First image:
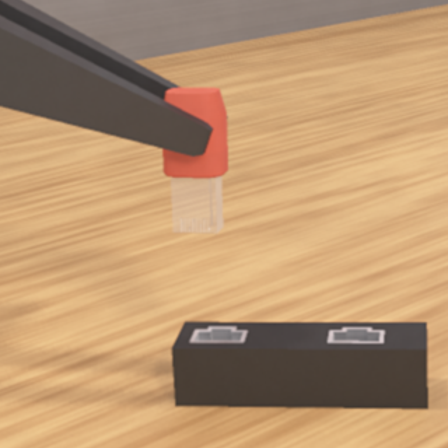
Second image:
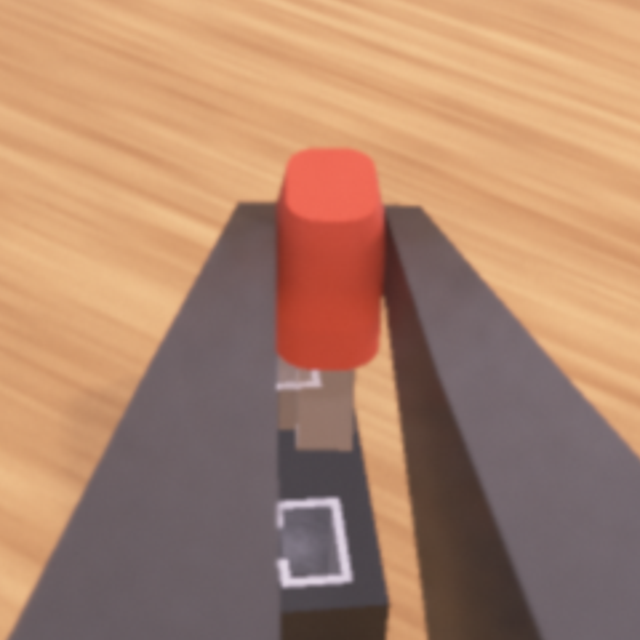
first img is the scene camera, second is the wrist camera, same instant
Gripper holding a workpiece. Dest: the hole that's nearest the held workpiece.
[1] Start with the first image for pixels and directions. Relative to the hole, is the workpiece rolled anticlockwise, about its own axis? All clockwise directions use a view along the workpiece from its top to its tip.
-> no
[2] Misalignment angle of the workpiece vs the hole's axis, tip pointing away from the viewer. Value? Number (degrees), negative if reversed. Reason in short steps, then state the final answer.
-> If it were straight, the workpiece would be seen about 75° from end-on
It's seen about 75° from end-on
Its top leans 75 - 75 = 0°
Final answer: 0
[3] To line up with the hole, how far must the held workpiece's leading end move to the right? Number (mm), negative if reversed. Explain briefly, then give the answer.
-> Tip at [198, 230], hole at [219, 336]
Gap along the axis ≈ 29.0 mm
Pushed straight in, it lands at [204, 336]
Its miss has a component of 14.8 px to the left
Scale that way ≈ 3.79 px/mm
Offset = 14.8 / 3.79 = 3.9 mm
Final answer: 3.9
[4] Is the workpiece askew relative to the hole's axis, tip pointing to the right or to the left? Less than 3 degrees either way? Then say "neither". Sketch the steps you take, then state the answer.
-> Tip at [198, 230]
30 mm back along its center line: [194, 114]
If it were straight, that would be at [191, 114]
The difference has a component of 2.2 px to the right
At about 3.99 px/mm, that's 2.2 / 3.99 = 0.6 mm
Its top leans asin(0.6 / 30) = 1° that way, so its tip points to the left
Final answer: neither
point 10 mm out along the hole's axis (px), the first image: [217, 300]
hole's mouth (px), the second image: [311, 541]
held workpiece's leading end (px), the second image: [323, 416]
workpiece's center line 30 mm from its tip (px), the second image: [329, 226]
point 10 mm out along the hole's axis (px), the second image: [313, 493]
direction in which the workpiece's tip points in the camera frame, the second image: [-0.03, 0.78, 0.63]
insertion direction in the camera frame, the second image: [-0.04, 0.77, 0.64]
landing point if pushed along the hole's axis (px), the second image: [314, 564]
